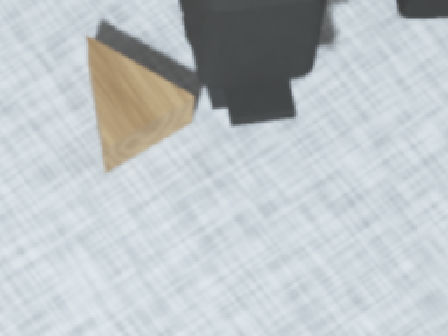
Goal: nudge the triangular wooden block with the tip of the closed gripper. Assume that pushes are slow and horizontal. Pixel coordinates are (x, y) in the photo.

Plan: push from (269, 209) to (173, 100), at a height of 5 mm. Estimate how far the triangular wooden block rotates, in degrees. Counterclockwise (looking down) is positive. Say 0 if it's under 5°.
35
